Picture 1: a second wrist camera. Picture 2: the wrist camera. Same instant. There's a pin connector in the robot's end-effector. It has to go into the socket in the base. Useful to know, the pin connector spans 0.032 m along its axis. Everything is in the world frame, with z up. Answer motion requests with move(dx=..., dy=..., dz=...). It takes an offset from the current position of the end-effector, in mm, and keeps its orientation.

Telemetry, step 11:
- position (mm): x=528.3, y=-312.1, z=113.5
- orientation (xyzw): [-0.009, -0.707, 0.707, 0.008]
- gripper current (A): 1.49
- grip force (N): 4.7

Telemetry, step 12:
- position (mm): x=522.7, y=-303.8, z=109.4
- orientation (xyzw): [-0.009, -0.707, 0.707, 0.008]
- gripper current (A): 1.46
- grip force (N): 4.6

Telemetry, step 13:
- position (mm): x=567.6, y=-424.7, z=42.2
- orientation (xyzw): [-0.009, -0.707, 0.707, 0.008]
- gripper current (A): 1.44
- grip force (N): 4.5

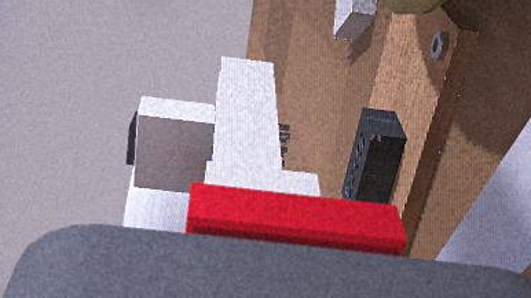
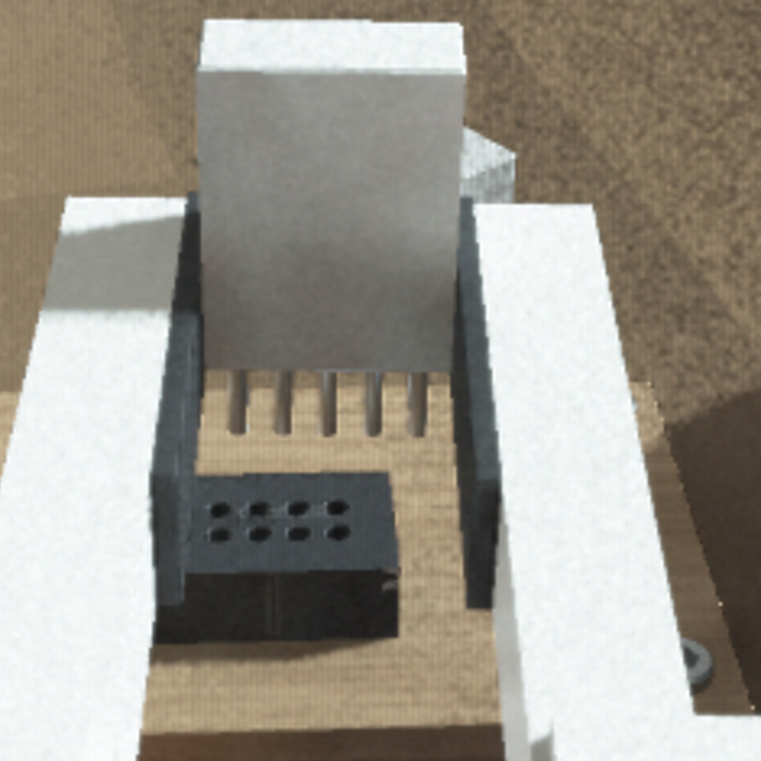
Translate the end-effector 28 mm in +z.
move(dx=0.0, dy=0.0, dz=28.0)
